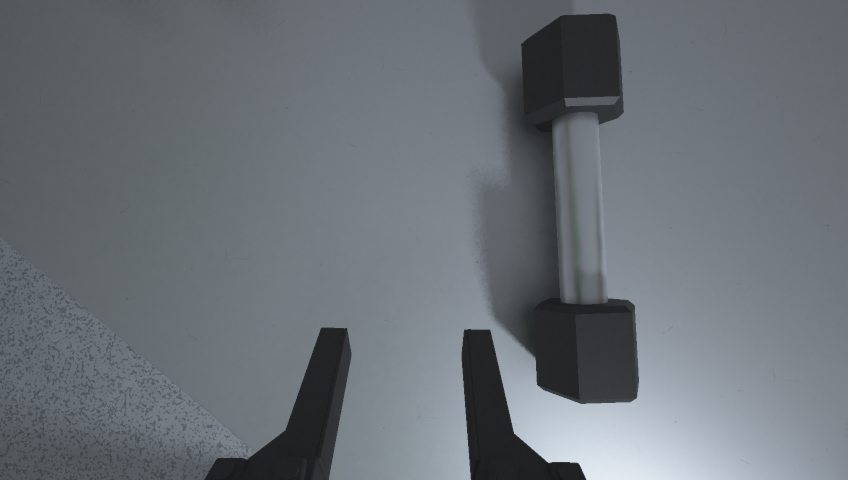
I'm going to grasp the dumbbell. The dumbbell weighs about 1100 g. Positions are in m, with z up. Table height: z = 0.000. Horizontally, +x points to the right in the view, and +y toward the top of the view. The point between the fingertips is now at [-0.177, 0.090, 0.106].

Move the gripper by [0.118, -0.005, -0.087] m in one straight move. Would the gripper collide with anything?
Yes.

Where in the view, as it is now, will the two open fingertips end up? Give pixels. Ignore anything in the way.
[593, 316] and [661, 317]
